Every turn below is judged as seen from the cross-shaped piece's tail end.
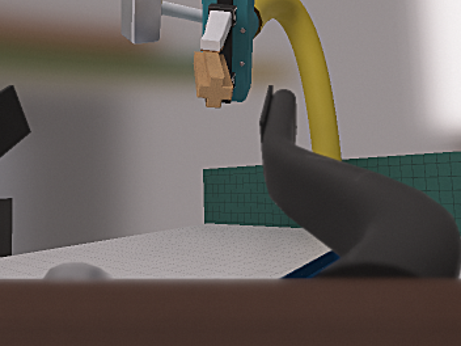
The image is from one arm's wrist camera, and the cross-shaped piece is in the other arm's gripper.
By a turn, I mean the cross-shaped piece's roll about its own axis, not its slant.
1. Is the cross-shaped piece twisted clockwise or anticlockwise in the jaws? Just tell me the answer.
Anticlockwise
